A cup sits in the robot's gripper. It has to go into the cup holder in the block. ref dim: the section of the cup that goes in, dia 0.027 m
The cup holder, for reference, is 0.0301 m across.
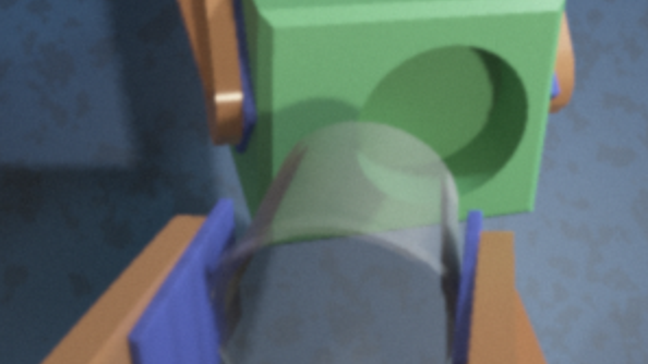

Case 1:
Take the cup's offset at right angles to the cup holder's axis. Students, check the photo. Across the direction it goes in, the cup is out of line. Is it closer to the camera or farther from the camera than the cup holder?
Closer

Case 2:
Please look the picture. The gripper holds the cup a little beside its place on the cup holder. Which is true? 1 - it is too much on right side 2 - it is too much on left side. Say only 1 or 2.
2

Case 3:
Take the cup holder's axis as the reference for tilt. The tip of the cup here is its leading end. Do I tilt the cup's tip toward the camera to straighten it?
Yes.

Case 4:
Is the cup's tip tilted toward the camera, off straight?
No.

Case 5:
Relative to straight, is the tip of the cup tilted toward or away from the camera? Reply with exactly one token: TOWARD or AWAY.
AWAY

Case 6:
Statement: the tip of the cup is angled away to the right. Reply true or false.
true

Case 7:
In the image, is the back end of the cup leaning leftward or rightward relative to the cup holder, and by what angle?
Leftward, 21°

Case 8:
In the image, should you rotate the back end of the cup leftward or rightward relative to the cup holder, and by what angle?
Rightward, 21°
